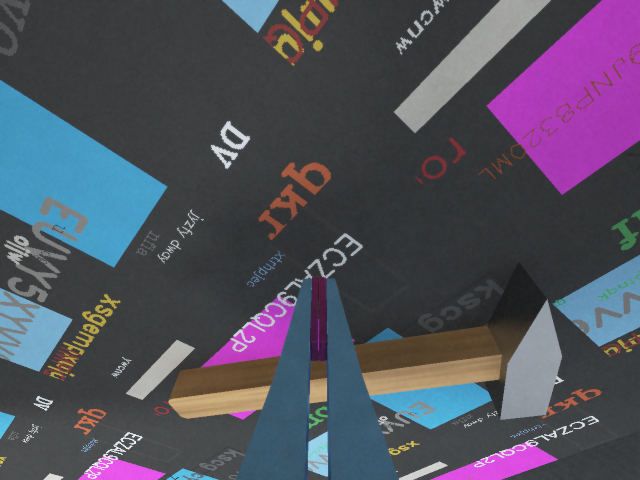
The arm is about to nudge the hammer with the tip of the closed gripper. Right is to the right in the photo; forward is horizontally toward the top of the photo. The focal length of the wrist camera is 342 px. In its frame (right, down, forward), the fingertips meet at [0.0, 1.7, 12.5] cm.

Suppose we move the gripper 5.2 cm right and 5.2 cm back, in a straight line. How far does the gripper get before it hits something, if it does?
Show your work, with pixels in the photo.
Path of the gripper's tip: [319, 286] to [434, 370]
Height above the table: 1.0 cm to 1.0 cm
After 5.1 cm, a finger hits the hammer at [419, 365].
Answer: About 5.1 cm

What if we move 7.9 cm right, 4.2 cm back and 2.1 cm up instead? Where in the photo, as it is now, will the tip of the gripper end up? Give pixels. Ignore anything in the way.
[522, 405]

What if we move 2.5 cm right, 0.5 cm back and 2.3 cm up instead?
[396, 347]

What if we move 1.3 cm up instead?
[318, 313]

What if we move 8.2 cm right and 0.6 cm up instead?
[552, 298]
